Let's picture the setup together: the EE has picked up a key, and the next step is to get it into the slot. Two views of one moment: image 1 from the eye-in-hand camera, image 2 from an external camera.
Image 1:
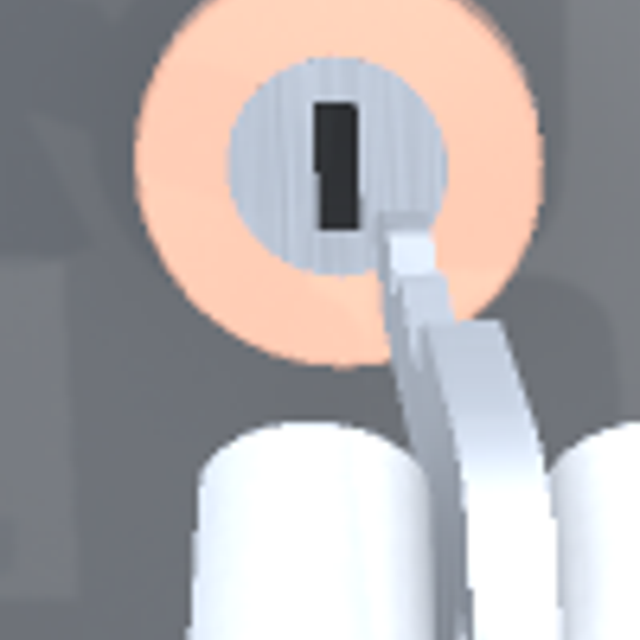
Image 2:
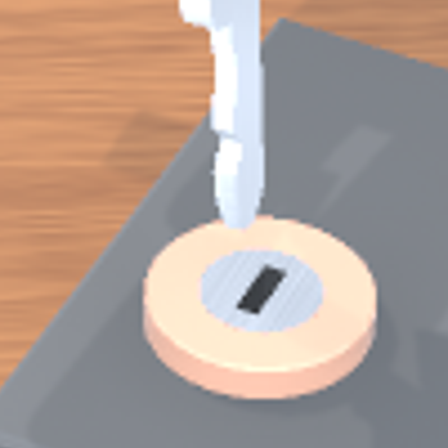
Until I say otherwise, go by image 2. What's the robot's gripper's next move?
Tilt the key's rear end 5° right and 7° closer to the camera, pivoting on its tip. Shift the key 3 mm right and 3 mm closer to the camera. Then slide it straight in.
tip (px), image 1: [396, 231]
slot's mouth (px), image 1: [336, 166]
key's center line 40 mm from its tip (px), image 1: [494, 618]
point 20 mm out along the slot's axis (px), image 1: [320, 281]
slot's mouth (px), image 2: [261, 290]
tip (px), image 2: [240, 223]
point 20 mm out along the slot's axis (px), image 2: [271, 147]
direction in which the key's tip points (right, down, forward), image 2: [0.00, 0.90, 0.44]
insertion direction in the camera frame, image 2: [-0.08, 0.83, 0.55]
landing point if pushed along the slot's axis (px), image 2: [236, 270]
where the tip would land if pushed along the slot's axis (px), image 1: [398, 195]
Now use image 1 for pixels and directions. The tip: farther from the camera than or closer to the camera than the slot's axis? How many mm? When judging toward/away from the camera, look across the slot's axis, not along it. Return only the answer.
farther, 1 mm
